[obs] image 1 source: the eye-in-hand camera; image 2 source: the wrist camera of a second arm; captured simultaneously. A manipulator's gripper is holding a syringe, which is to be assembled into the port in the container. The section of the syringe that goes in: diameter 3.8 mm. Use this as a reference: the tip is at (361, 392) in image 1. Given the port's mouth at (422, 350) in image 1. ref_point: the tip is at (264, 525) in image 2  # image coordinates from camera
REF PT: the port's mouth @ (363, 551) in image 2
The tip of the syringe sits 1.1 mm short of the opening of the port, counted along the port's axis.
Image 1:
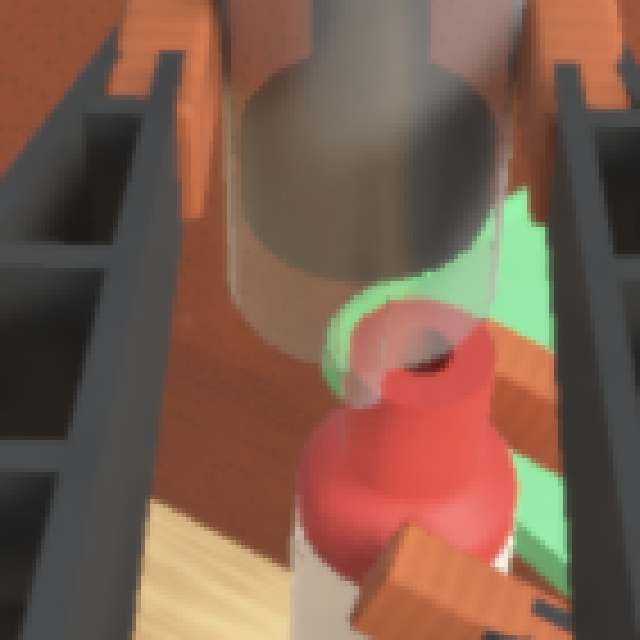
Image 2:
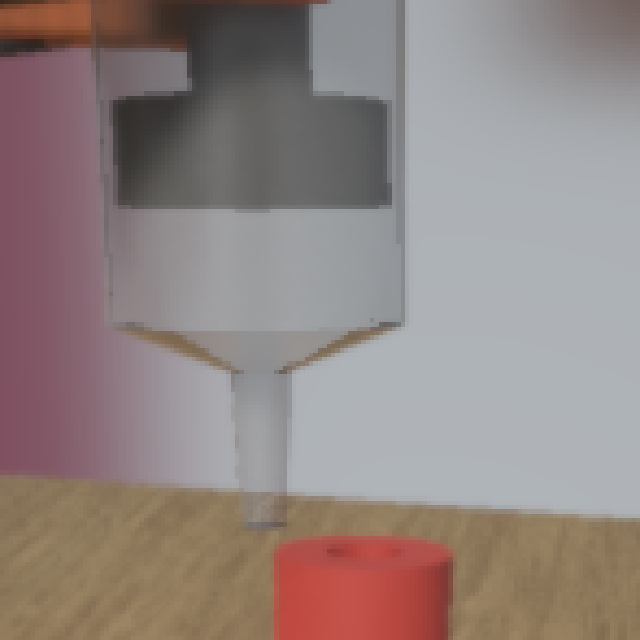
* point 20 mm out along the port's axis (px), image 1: (443, 157)
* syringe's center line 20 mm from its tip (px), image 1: (366, 195)
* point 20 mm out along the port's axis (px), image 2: (365, 229)
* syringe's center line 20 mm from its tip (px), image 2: (254, 208)
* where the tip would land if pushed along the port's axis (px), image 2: (265, 541)
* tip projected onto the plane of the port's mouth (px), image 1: (360, 401)
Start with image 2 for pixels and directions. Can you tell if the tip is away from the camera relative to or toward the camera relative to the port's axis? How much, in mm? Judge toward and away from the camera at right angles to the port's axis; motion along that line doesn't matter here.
away, 3.2 mm
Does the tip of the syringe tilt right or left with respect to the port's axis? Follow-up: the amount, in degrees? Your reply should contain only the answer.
right, 1°
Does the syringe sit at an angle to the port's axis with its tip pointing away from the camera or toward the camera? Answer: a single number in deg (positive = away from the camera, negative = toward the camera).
-2
